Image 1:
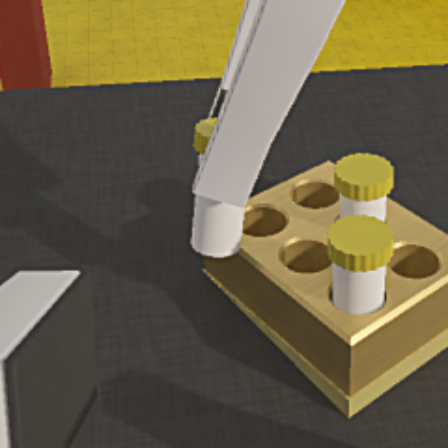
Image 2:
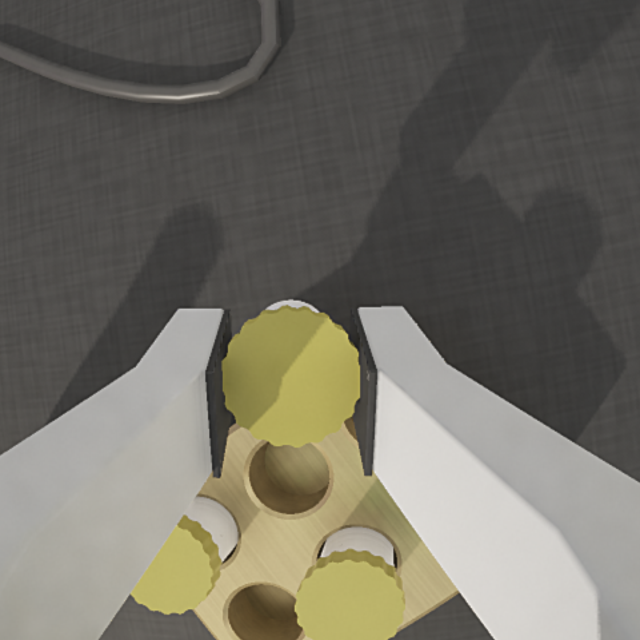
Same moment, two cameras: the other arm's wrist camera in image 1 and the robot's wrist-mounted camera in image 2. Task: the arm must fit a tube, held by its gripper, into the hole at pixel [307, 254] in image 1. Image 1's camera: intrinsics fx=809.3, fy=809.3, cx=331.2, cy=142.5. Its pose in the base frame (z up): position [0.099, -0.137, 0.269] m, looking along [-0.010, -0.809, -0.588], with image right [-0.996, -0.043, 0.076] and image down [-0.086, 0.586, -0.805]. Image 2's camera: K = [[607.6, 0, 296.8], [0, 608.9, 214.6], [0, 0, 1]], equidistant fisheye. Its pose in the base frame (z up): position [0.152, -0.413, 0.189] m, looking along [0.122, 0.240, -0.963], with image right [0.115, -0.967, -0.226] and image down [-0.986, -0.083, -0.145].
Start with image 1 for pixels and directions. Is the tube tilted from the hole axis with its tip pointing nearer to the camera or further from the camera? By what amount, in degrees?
9 degrees nearer

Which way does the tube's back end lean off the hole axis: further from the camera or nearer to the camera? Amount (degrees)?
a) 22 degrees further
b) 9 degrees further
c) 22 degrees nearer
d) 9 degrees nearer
b

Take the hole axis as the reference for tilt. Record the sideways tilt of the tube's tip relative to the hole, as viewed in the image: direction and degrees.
Left, 9°

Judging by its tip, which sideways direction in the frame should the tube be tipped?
Right

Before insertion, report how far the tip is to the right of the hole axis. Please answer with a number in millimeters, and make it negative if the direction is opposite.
-37.3

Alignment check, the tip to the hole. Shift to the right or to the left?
right

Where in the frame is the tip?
(215,246)

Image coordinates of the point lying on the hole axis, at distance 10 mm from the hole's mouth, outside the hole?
(307,235)

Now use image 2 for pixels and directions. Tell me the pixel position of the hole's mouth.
(288,476)

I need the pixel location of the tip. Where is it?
(290,338)

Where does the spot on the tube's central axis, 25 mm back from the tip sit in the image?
(291,354)

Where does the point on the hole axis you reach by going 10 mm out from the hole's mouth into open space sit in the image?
(281,485)

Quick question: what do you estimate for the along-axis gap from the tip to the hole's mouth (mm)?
5.4

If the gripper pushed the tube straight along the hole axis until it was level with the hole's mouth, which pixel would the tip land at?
(294,338)

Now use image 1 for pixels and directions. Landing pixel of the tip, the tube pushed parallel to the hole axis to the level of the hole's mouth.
(216,256)
